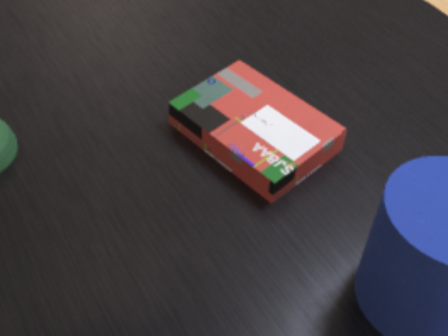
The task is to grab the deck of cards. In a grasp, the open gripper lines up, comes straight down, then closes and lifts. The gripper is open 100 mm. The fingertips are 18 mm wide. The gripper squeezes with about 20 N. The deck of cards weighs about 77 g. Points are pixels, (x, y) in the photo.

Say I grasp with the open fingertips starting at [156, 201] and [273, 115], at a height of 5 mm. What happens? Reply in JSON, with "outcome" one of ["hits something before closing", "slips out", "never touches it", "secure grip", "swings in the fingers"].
{"outcome": "hits something before closing"}
